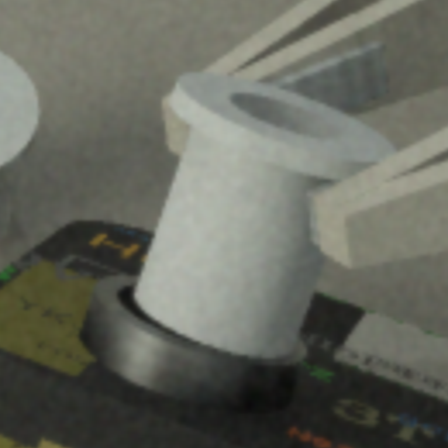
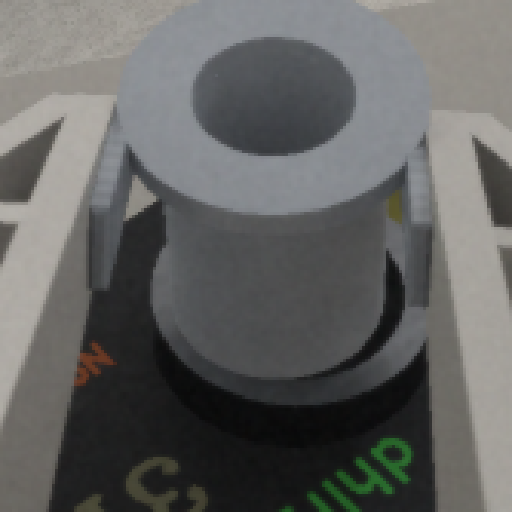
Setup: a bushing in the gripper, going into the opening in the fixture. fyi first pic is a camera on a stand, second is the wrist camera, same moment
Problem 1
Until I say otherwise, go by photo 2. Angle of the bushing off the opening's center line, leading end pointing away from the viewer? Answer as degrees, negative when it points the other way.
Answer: 1
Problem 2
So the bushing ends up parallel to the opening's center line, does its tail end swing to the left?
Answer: No
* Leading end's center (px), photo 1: (213, 319)
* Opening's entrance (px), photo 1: (200, 318)
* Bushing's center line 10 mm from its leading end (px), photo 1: (249, 219)
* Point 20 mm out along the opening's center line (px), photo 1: (265, 112)
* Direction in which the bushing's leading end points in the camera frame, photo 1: [-0.29, 0.92, 0.25]
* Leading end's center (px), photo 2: (277, 293)
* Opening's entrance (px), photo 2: (293, 291)
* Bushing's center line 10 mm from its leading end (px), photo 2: (275, 198)
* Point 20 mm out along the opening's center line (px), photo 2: (302, 91)
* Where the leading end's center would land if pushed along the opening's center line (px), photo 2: (277, 297)
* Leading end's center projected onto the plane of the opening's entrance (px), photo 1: (212, 324)
